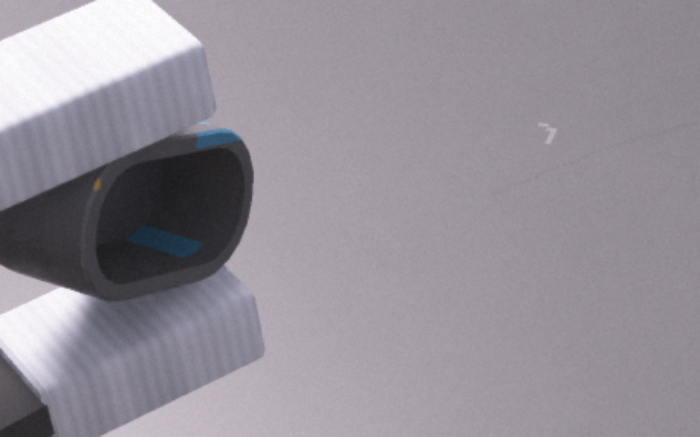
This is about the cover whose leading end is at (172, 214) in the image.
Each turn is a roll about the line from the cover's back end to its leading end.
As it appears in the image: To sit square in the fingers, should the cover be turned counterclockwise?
yes
